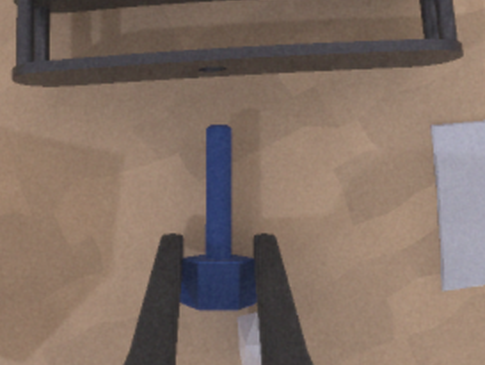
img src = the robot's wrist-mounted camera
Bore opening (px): x=212, y=69
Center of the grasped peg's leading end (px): x=219, y=125
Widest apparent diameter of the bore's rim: 28 px
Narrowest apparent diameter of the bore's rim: 5 px
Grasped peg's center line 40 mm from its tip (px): x=218, y=272
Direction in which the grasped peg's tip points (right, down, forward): [0.01, -0.99, 0.11]
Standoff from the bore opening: 14.0 mm
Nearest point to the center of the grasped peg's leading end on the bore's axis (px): x=215, y=122
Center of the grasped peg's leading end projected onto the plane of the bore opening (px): x=216, y=74
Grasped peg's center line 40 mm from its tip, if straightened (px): x=226, y=272
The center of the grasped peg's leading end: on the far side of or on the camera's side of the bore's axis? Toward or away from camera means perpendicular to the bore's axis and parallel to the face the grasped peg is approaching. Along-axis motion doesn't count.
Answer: Far side
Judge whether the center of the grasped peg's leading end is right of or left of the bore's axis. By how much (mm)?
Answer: Right, 1.1 mm
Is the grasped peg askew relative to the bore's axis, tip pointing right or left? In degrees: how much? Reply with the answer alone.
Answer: Right, 3.1 degrees
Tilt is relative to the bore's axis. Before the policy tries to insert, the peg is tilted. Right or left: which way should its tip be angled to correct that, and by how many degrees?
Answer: Left, 3.1 degrees
